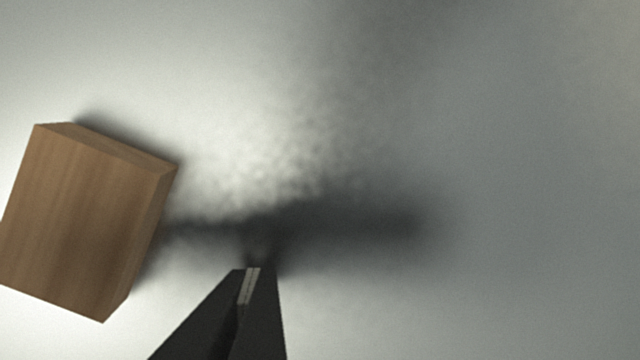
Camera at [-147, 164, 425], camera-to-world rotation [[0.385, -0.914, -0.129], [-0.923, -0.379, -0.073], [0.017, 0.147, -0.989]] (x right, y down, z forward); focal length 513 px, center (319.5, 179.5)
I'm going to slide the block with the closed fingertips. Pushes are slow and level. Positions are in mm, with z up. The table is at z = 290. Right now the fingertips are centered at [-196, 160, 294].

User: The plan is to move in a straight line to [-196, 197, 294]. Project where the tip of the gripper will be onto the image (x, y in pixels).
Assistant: [122, 227]

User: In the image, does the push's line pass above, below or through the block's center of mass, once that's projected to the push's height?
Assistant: Through it

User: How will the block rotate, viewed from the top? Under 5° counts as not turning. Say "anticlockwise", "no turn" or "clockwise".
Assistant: no turn

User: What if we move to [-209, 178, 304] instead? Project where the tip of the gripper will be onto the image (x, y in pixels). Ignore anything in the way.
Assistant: [162, 313]
